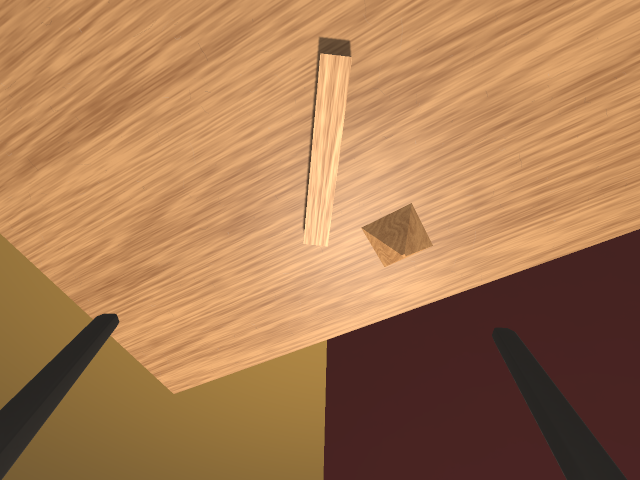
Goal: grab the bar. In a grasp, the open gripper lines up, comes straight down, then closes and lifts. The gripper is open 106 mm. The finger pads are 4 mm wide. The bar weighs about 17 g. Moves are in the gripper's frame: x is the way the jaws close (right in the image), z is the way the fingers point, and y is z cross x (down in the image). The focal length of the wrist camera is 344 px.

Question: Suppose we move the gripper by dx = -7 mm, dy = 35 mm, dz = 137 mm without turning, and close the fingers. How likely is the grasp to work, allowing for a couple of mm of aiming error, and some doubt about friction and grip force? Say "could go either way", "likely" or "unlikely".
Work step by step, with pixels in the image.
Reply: Open fingertips: [232, 219] and [388, 223]
Their height above the table: 21 mm
Way in: clear.
Between the pads: nothing. They close 8 mm short of it.
Answer: unlikely
